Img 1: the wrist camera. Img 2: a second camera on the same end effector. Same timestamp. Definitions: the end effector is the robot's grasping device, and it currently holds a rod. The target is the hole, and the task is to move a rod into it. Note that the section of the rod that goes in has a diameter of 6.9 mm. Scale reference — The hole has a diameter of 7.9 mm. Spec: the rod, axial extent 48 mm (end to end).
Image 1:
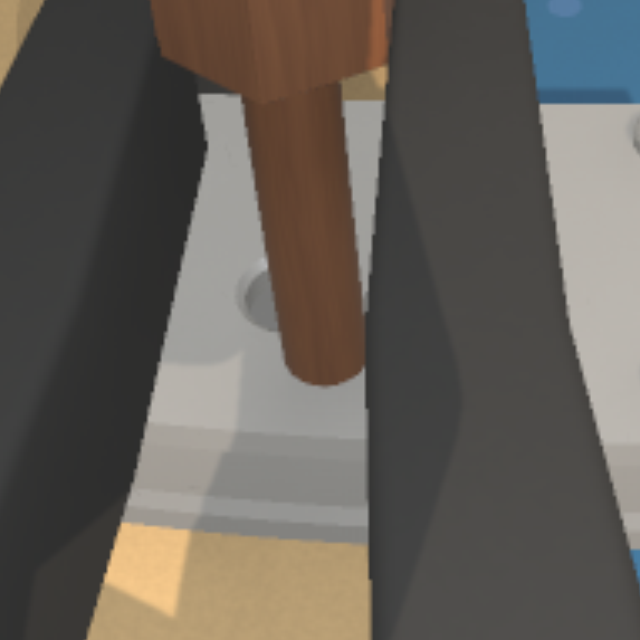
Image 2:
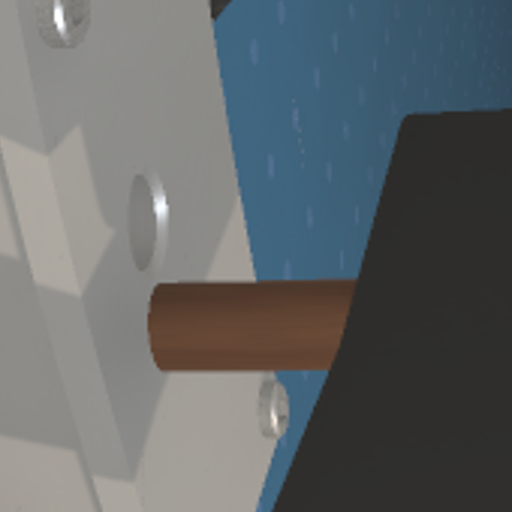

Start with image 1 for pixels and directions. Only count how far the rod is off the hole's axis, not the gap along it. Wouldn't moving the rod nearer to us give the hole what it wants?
No
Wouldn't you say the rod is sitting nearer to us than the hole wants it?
Yes
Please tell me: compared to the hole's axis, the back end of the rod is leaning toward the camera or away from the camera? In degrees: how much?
away, 1 degree
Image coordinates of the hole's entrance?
(289, 291)
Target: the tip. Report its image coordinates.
(325, 353)
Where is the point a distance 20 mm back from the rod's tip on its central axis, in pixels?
(303, 189)
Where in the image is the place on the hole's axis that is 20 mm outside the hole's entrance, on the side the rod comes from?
(264, 135)
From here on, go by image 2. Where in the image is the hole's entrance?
(148, 222)
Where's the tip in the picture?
(162, 327)
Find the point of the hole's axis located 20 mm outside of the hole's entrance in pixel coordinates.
(386, 218)
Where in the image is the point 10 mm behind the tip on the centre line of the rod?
(287, 325)
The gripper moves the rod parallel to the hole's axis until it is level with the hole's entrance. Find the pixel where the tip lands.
(127, 326)
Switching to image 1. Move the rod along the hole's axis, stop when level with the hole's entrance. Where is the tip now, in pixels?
(328, 373)
